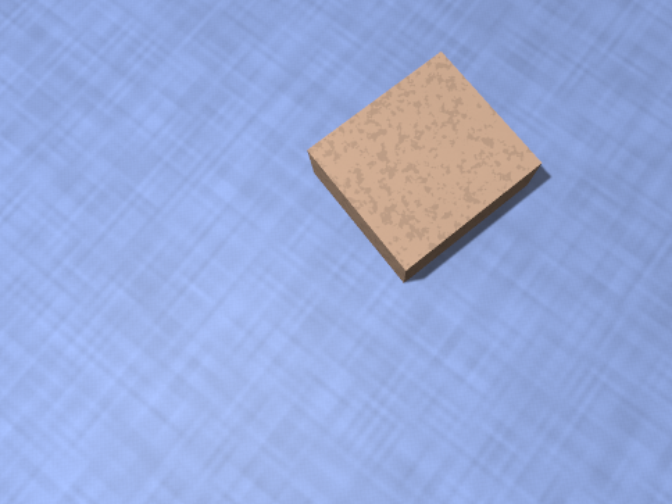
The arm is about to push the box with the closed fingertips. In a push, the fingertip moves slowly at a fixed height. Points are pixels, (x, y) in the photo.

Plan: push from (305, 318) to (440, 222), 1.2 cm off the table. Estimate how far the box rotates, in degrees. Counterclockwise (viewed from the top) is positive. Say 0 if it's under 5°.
30
